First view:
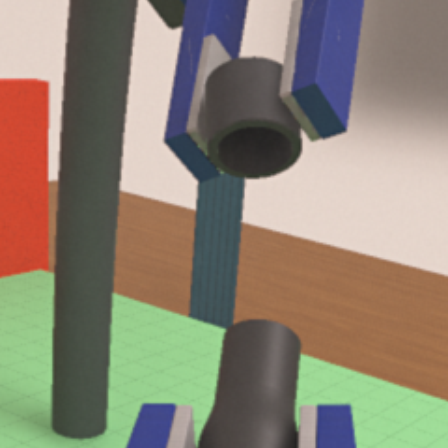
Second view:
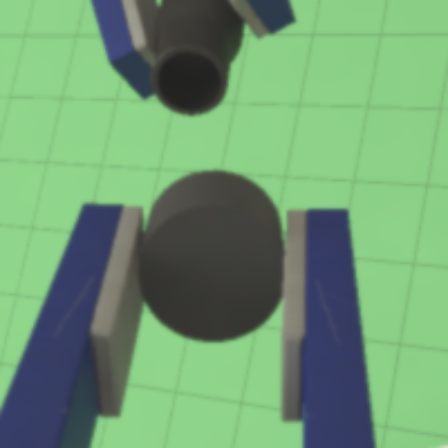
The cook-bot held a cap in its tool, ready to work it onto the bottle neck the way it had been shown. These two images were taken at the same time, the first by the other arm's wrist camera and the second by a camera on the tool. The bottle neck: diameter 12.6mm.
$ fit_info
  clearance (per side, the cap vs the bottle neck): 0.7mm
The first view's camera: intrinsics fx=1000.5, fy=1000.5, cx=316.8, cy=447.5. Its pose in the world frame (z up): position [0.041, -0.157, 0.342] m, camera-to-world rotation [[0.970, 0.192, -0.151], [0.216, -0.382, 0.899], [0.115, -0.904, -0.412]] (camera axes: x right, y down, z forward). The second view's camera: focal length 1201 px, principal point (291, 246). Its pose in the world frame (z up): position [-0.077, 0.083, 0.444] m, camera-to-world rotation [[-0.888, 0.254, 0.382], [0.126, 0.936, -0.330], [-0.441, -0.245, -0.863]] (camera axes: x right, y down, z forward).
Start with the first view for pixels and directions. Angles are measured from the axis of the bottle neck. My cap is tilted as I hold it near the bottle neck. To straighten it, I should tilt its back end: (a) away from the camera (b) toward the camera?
a

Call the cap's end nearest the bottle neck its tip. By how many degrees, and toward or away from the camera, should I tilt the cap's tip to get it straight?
7 degrees, toward the camera.

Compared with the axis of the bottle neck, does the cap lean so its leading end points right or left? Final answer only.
right

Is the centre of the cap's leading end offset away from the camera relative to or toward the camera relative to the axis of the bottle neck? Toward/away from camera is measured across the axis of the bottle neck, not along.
away

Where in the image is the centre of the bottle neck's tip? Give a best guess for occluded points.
(262, 341)

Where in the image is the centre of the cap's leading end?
(254, 151)

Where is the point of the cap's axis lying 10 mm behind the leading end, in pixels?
(252, 107)

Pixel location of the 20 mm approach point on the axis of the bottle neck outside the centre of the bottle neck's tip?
(273, 244)

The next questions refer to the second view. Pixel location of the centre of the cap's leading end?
(214, 234)

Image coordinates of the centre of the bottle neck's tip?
(189, 81)

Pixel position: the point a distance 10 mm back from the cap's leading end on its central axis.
(213, 262)

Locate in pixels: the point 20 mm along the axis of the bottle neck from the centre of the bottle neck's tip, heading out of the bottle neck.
(178, 139)

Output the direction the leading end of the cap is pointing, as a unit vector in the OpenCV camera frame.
[-0.04, -0.36, 0.93]

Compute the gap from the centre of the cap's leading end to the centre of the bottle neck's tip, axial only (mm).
45.3

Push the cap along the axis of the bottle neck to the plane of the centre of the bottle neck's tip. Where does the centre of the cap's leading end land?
(233, 85)

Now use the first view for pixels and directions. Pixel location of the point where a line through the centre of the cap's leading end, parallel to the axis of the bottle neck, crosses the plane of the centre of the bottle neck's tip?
(227, 352)

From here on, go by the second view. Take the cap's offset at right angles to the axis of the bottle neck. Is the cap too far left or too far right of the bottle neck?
right

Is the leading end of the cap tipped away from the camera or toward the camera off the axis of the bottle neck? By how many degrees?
12 degrees away

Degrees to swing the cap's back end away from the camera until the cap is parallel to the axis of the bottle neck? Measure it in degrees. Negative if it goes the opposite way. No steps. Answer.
+12
